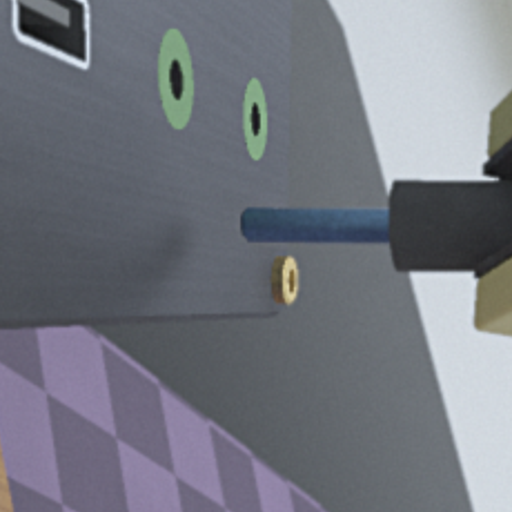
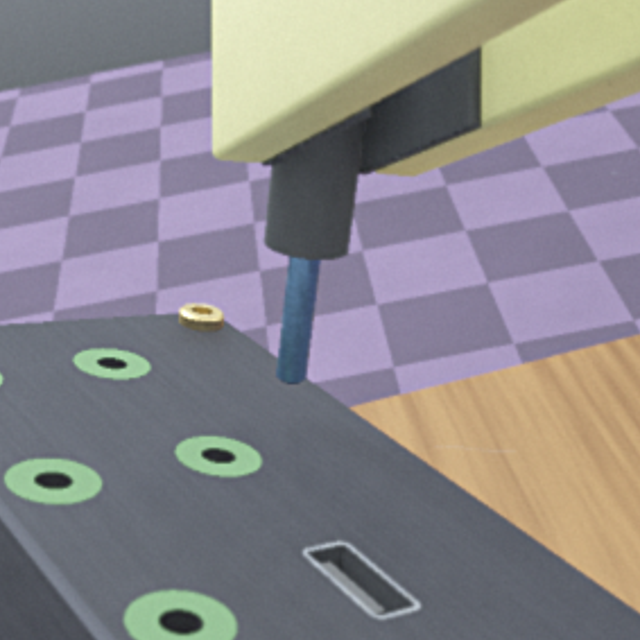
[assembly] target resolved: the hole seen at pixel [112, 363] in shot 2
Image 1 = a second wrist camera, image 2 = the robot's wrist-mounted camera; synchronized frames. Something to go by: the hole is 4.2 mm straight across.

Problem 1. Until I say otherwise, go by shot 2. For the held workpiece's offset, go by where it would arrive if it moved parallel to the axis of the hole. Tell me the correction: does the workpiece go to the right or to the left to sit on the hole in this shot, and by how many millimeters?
To the left, 23.4 millimeters
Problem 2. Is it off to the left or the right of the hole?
right
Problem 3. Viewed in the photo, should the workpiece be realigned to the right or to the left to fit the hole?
Left
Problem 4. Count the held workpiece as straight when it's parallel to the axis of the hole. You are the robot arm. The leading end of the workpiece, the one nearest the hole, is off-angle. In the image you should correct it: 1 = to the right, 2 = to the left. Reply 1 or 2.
2
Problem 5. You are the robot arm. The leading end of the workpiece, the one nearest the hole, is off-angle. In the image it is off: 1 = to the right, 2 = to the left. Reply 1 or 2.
1
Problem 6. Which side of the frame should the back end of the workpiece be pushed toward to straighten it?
Right
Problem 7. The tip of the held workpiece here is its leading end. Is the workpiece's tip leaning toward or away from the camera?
It's leaning away from the camera.
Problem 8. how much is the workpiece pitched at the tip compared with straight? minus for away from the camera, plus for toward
-2°
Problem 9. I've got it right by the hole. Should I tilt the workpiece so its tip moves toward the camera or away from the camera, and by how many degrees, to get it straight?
Tip toward the camera, 2°
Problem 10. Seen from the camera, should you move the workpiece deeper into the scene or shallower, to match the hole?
Deeper
